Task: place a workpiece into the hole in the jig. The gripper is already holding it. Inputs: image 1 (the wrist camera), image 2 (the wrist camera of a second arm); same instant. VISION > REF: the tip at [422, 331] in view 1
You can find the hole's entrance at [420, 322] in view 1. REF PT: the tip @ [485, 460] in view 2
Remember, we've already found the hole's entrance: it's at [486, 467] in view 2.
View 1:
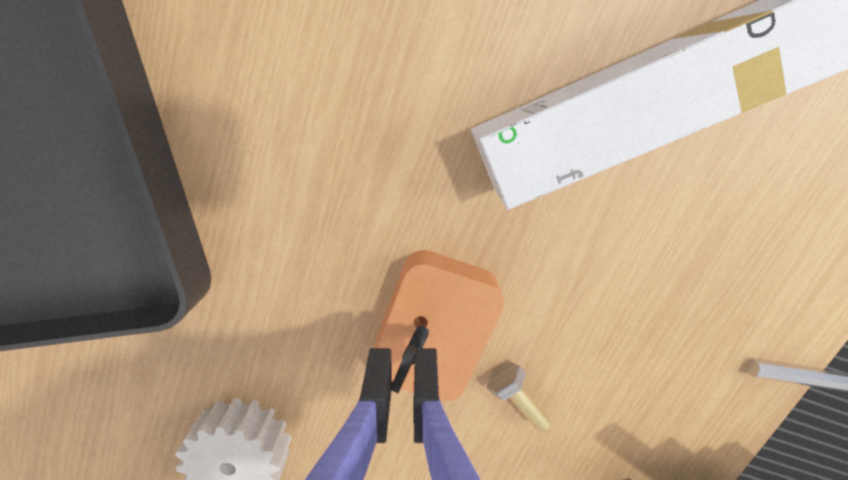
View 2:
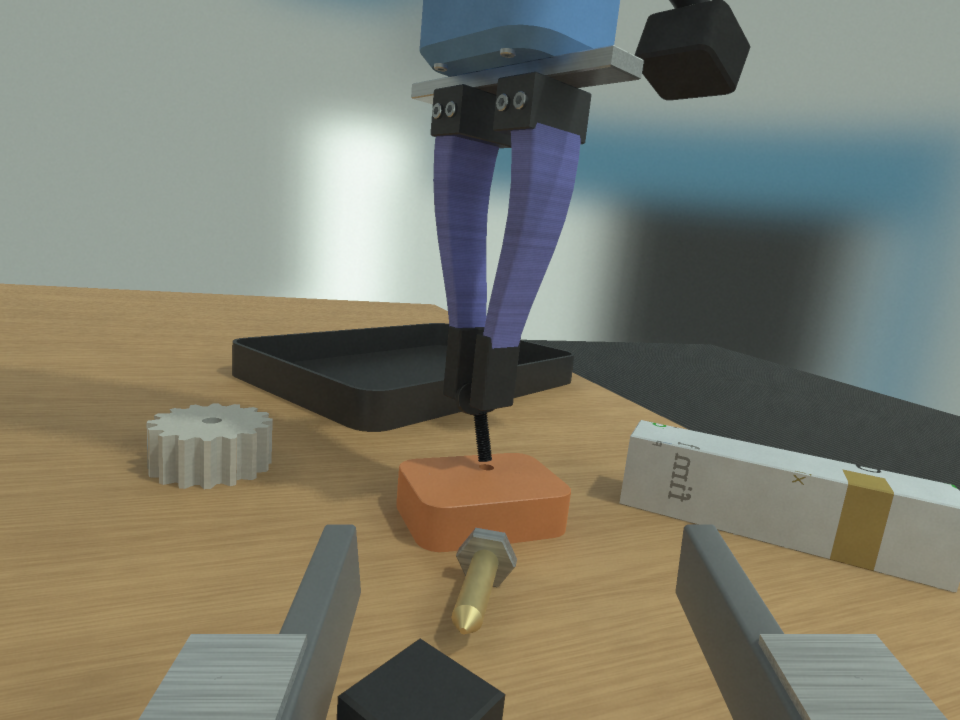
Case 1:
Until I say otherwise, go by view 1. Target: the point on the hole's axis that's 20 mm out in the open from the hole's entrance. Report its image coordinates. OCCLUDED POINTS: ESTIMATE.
[420, 349]
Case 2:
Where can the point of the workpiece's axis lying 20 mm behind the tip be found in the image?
[408, 359]
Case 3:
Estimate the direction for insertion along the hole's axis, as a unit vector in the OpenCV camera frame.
[0.00, -0.34, 0.94]
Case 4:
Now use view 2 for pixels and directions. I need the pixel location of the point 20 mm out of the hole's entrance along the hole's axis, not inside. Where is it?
[491, 420]
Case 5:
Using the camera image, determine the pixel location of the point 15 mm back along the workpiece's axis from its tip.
[481, 423]
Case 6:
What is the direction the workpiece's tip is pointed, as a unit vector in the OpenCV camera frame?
[0.11, 0.99, 0.04]
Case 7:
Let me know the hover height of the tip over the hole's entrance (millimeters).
3.6
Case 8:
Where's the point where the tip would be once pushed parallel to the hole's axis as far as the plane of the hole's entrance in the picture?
[484, 468]
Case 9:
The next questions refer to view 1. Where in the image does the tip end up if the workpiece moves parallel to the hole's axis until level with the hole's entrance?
[422, 326]
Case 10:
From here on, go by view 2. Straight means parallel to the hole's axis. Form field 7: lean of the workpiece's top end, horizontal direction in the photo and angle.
Left, 12.1°
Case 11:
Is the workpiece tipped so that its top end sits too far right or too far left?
left
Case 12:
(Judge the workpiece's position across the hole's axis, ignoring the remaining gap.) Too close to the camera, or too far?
Too close.
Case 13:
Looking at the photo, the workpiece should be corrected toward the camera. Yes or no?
No
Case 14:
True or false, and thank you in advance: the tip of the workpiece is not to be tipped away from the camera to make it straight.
False
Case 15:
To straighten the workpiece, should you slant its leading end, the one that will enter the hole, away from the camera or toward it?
away
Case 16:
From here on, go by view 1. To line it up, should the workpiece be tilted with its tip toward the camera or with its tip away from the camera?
Tilt it 2.2° with its tip away from the camera.
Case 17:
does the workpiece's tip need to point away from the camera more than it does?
yes
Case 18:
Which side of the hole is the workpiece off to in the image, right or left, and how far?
Right, 0.9 mm
